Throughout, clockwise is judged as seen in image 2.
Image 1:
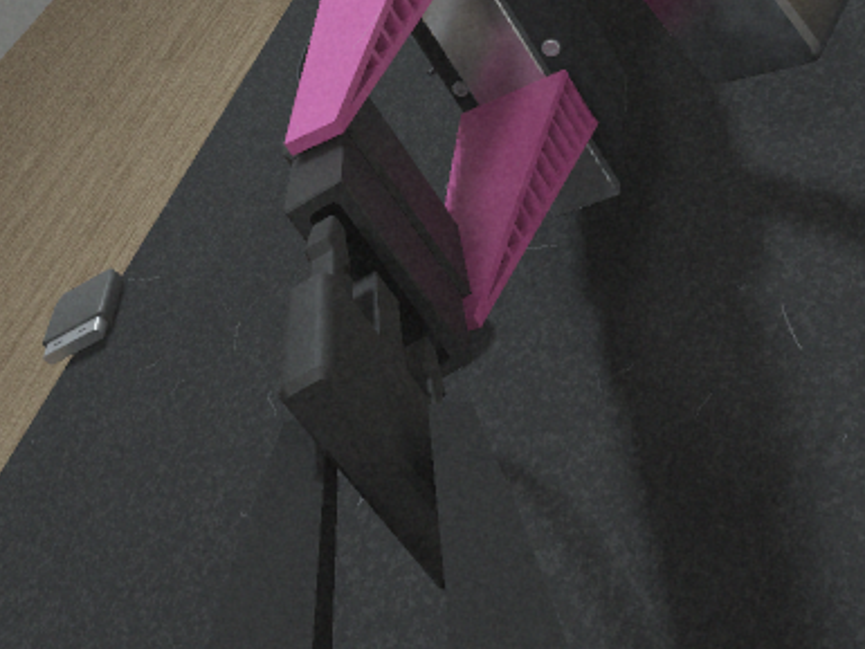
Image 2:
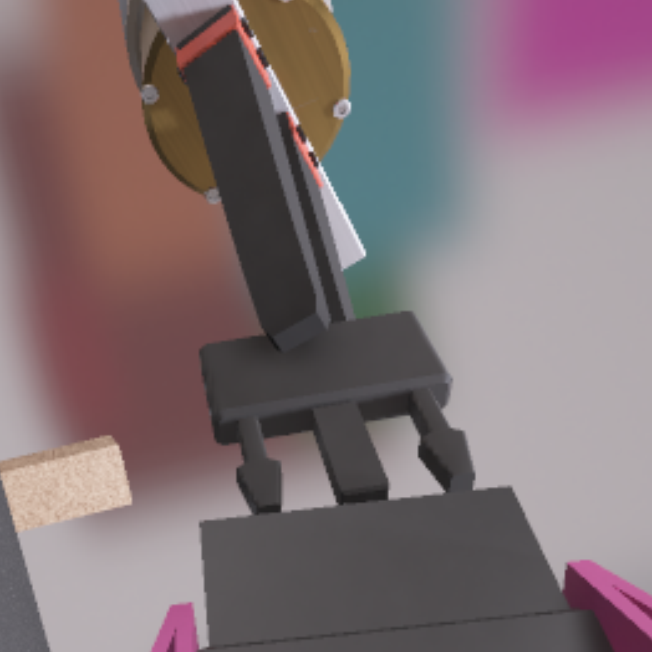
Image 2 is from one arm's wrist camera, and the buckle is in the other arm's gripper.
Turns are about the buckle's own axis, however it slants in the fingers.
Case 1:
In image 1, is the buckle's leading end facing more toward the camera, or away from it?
Away
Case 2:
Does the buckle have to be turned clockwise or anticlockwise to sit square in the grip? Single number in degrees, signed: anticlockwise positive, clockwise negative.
26
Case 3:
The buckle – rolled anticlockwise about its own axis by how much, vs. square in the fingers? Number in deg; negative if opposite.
-26
